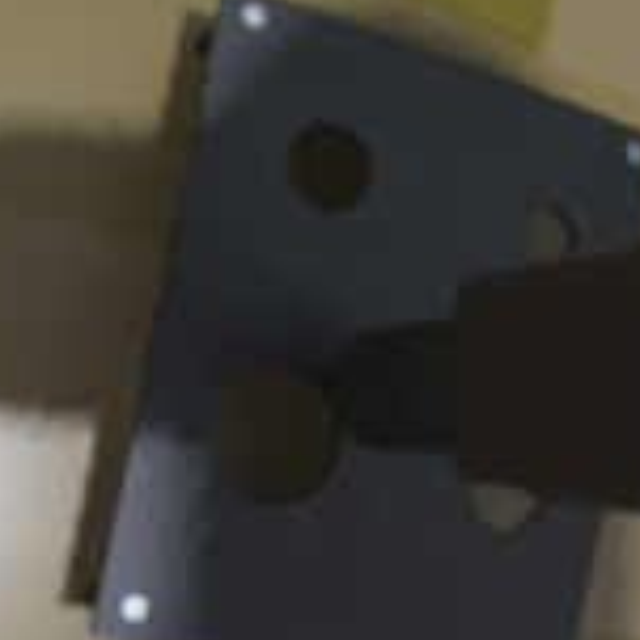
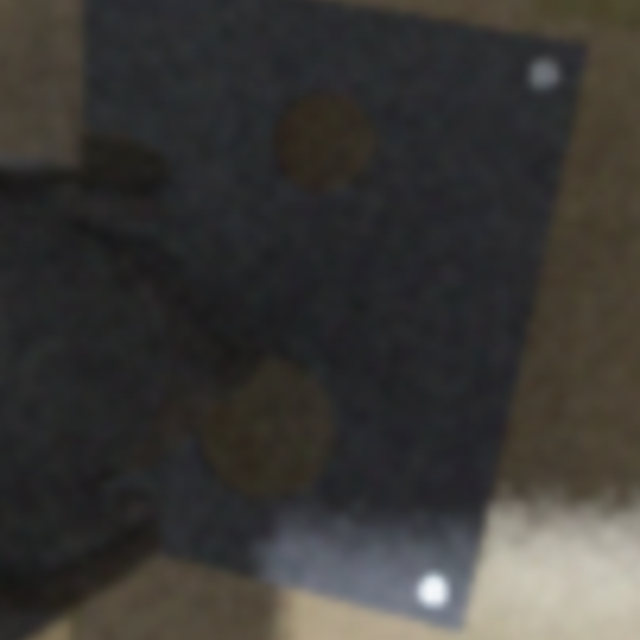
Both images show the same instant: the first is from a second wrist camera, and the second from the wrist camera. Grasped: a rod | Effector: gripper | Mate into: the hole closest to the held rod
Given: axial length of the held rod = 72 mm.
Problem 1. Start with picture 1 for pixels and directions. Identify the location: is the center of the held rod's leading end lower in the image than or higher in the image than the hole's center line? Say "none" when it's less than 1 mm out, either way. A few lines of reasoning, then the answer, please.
Leading end at (385, 388), hole at (278, 436)
Gap along the axis ≈ 10.5 mm
Pushed straight in, it lands at (356, 389)
Its miss has a component of 49.3 px toward the top of the picture
Scale that way ≈ 6.17 px/mm
Offset = 49.3 / 6.17 = 8.0 mm
Answer: Higher
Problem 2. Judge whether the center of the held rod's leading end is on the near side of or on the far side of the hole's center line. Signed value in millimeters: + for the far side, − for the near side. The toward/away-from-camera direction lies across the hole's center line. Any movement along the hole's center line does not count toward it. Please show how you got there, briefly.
Picture 1: leading end at (385, 388), hole at (278, 436)
Picture 2: leading end at (199, 342), hole at (263, 428)
Let g be the gap along the axis, d the offset away from picture 1's camera, and s the offset downward in picture 1
s ≈ -8.0 mm
In picture 1 it looks 16.2 mm out along the axis: 0.38 g + 0.92 d + 0.05 s = 16.2
In picture 2 it looks 3.3 mm out along the axis: 0.23 g - 0.44 d - 0.87 s = 3.3
Solving: g = 10.4 mm, d = 13.8 mm
Answer: +13.8
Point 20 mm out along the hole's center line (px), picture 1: (331, 440)
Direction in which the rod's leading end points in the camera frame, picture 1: [-0.25, 0.03, 0.97]
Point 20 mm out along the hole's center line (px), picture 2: (235, 442)
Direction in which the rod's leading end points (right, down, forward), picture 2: [0.25, 0.01, 0.97]
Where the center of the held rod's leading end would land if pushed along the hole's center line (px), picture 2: (215, 339)
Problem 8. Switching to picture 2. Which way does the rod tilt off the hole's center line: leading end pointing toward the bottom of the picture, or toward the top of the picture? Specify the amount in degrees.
1° down
